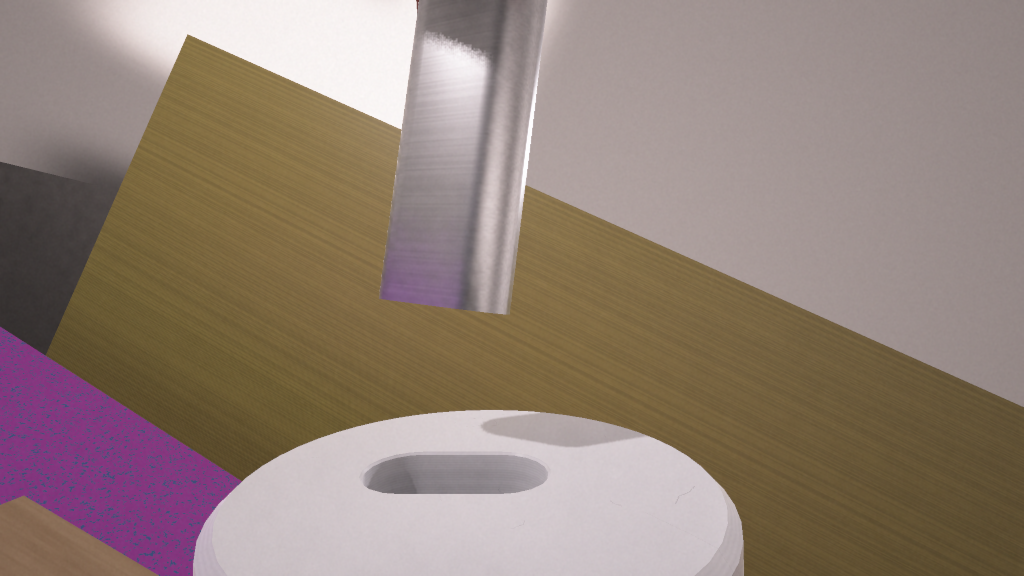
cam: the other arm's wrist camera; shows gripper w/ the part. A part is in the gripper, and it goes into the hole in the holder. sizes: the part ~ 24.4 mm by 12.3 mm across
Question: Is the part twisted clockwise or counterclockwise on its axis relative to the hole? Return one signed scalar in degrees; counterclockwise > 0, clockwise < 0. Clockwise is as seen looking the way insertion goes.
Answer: -25

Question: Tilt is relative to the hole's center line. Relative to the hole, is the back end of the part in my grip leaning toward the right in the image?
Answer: Yes

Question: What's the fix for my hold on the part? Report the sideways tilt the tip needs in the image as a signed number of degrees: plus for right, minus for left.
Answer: 7°

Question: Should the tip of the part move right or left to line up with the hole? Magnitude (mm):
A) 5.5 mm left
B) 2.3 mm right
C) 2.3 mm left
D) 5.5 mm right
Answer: B

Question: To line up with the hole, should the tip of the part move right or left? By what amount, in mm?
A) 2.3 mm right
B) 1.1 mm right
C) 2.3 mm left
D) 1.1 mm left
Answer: A

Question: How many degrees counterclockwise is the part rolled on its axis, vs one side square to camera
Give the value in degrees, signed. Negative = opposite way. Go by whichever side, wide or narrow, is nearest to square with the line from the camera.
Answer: -34

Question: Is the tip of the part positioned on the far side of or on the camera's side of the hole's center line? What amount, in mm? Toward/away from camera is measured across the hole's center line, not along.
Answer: far side, 10.7 mm

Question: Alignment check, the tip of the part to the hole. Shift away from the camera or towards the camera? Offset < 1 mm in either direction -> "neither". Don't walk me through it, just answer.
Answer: towards
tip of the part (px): (442, 306)
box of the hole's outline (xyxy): [362, 452, 547, 492]
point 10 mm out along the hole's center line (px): (456, 400)
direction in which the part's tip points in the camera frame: [-0.12, 0.99, -0.05]
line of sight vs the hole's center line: 69 degrees
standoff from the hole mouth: 23.8 mm
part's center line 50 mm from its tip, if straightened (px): (444, 22)
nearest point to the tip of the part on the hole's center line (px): (457, 306)
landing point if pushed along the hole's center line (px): (441, 446)
